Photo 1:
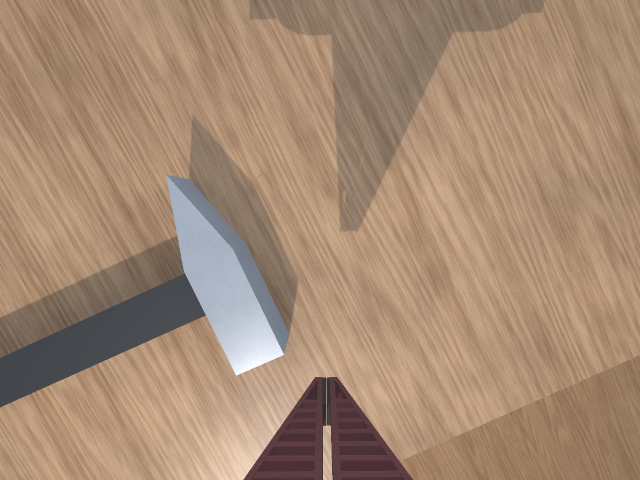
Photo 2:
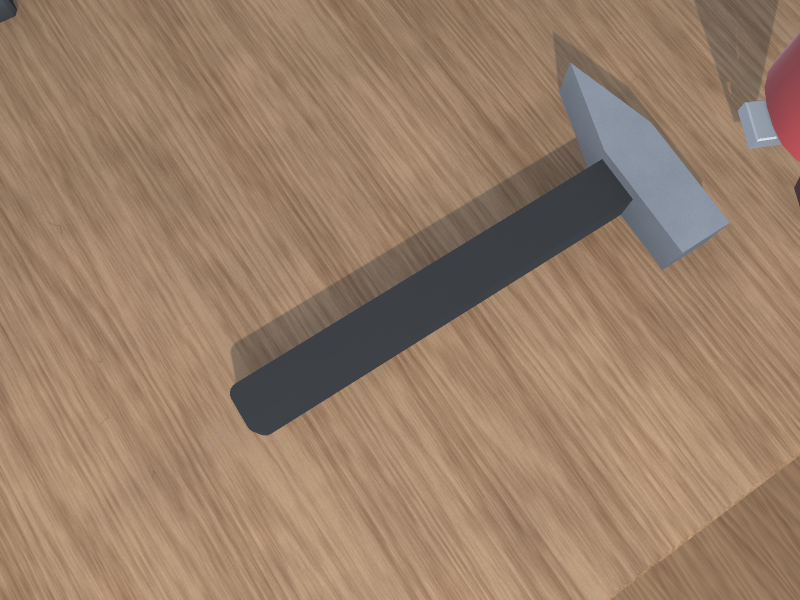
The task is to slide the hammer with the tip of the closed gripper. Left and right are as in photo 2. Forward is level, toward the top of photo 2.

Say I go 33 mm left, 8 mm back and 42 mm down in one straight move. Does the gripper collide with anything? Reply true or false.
true
